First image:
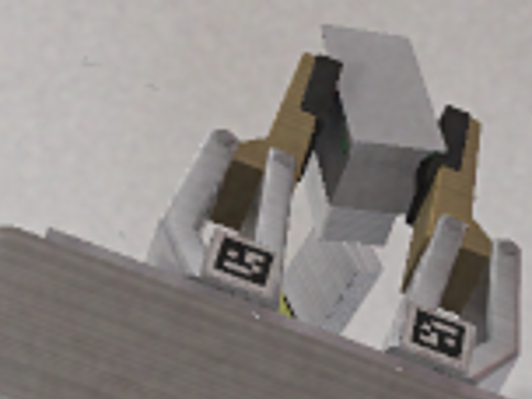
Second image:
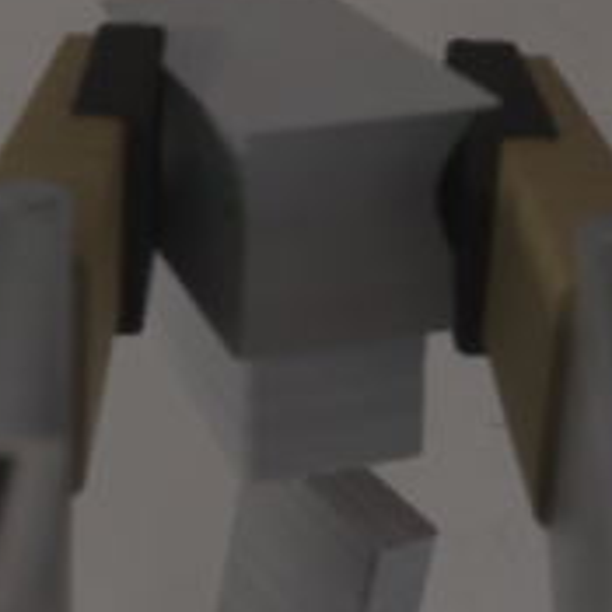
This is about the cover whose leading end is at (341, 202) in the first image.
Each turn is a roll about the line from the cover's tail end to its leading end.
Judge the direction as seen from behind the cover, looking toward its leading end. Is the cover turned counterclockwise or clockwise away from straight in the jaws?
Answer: Counterclockwise
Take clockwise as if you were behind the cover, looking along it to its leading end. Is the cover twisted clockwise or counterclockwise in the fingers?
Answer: Counterclockwise
